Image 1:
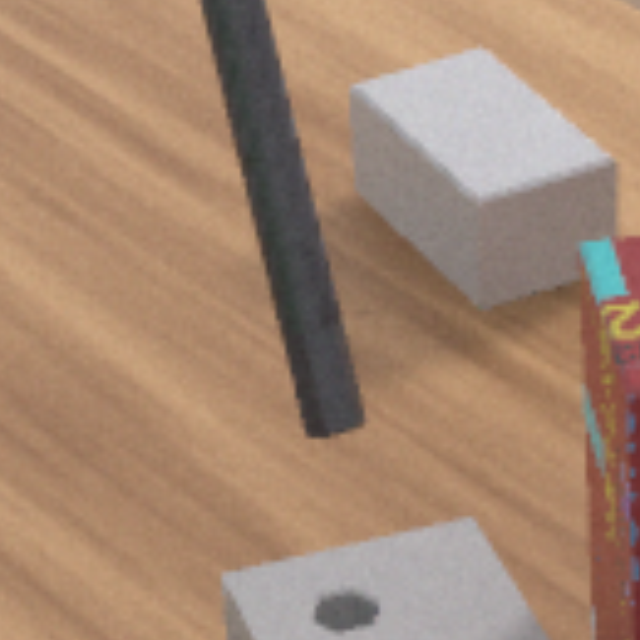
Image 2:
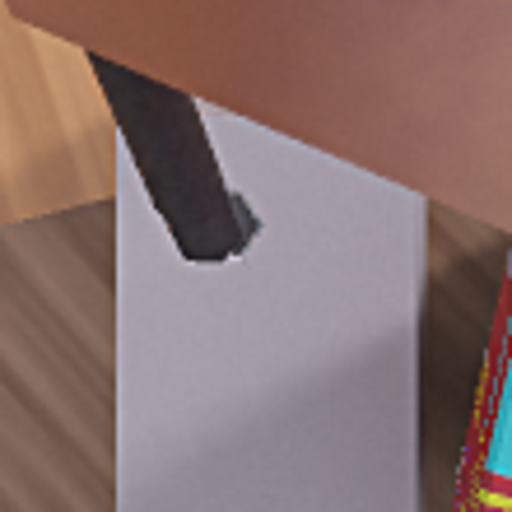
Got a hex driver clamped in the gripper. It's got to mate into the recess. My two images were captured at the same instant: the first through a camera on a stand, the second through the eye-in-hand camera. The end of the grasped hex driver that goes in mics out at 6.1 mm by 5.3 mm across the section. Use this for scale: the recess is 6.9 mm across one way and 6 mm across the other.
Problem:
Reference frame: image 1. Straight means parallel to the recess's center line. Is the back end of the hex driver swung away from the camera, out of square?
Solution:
Yes

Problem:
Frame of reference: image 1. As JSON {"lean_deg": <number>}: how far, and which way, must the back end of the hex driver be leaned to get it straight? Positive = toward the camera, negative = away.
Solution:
{"lean_deg": 28}

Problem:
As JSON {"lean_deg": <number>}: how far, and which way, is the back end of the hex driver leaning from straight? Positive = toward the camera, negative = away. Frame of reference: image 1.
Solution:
{"lean_deg": -28}

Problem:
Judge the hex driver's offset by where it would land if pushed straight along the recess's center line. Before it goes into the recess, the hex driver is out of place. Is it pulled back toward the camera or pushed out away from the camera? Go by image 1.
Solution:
Pushed out

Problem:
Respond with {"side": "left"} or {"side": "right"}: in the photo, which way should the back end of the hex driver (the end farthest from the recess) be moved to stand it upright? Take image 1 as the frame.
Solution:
{"side": "right"}

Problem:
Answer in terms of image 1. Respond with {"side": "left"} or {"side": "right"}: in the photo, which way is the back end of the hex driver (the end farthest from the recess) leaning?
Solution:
{"side": "left"}

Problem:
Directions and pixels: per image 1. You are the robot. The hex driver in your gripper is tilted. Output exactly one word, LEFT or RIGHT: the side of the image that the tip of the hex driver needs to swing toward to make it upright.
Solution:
LEFT
